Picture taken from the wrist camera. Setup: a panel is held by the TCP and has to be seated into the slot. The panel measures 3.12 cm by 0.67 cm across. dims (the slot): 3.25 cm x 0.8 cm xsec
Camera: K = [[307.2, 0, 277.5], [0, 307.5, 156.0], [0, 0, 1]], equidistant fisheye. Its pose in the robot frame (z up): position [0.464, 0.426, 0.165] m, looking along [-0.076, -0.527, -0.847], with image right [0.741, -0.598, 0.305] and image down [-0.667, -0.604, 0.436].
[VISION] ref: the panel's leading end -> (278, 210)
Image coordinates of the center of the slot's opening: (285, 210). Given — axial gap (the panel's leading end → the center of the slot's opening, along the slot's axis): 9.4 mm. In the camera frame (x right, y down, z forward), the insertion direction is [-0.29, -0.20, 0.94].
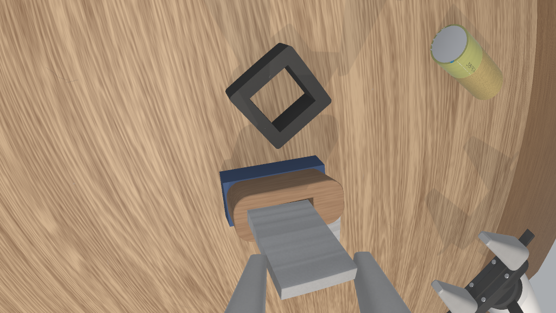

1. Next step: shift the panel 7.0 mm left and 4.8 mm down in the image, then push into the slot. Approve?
Not yet. That move goes the wrong way. Swing the panel's rear end 2° left and 14° up in the image, pivoting on its leading end. Twist it 3° counterclockwise, as seen from its rear end. Shift the panel 7.0 mm right and 4.8 mm down in the image. Then guide it straight in.
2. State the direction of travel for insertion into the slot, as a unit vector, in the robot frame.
[-0.15, -0.20, -0.97]
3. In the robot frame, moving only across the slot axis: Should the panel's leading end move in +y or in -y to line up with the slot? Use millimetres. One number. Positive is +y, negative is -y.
-8.1
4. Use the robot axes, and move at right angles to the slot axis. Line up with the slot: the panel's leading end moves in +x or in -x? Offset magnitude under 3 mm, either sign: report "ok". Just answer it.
ok
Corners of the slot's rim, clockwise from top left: (254, 209), (313, 197), (314, 211), (256, 223)
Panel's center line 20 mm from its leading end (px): (292, 235)
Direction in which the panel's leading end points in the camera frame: [-0.32, -0.43, 0.84]
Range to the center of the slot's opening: 16.3 cm
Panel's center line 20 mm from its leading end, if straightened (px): (291, 226)
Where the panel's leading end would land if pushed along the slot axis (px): (272, 203)
